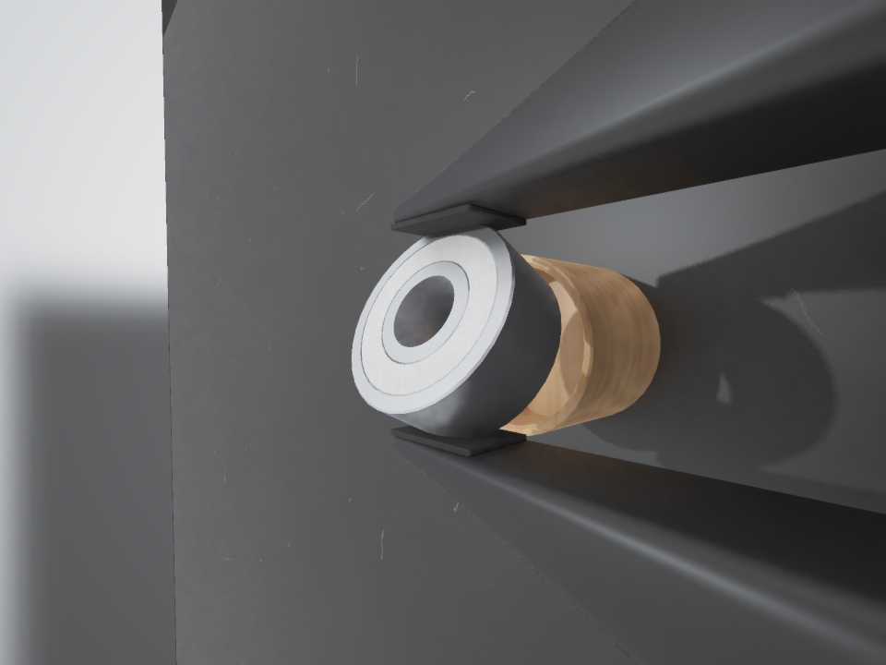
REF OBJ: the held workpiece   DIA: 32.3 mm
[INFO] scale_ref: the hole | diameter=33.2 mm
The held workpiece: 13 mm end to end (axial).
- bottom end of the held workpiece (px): (474, 346)
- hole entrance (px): (510, 344)
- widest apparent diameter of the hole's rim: 161 px
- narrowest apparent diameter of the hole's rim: 125 px
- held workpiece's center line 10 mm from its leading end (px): (436, 320)
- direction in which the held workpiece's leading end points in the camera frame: [0.63, 0.44, 0.64]
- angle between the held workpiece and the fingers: 88°
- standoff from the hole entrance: 17.6 mm
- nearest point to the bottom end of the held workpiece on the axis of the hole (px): (448, 347)
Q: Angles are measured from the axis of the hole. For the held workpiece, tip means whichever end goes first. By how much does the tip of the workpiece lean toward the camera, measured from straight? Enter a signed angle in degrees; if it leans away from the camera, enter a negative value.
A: -5°
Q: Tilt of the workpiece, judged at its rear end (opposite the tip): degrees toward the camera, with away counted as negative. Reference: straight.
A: 5°
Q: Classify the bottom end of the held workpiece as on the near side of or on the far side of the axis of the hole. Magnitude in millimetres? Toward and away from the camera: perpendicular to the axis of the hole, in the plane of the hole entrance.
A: 6.7 mm to the near side
